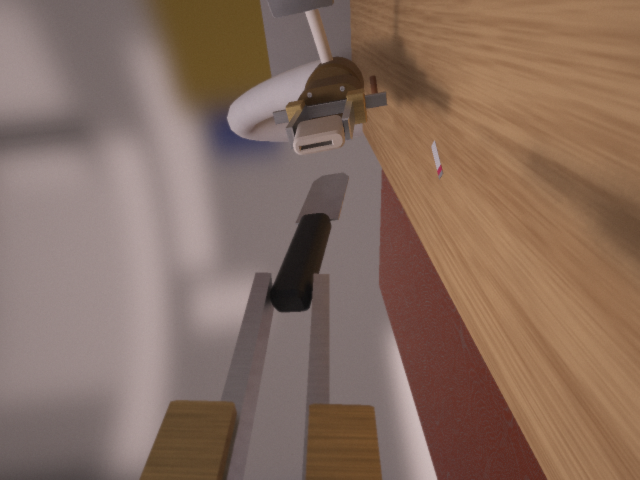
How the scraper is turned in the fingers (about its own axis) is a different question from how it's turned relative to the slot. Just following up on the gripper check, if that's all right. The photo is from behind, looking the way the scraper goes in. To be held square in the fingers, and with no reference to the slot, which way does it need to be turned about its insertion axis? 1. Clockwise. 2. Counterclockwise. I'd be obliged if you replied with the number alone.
1

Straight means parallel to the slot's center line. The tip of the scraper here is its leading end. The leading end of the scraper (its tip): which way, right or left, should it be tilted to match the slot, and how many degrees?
Left, 9°

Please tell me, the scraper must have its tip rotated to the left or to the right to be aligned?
To the left.

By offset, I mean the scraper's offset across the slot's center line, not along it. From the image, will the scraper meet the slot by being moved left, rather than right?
Yes
